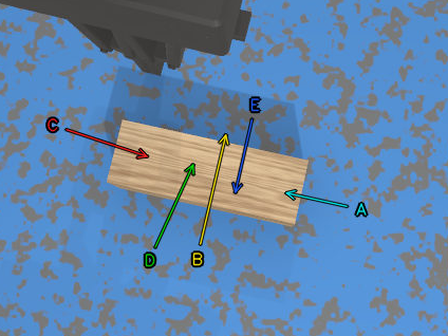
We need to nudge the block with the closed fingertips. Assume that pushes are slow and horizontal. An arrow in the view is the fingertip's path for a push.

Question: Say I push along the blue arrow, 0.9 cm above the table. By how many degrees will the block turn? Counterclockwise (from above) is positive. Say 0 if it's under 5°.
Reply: -21
